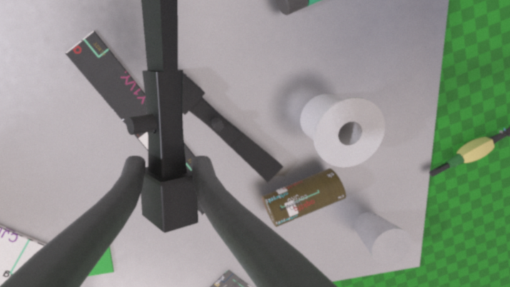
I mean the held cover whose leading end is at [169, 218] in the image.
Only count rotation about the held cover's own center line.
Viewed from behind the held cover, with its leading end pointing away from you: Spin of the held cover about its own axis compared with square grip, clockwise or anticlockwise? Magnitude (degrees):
29° anticlockwise
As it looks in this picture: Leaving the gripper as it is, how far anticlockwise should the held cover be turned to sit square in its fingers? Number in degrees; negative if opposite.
-29
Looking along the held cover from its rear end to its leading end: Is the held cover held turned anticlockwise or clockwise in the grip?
Anticlockwise
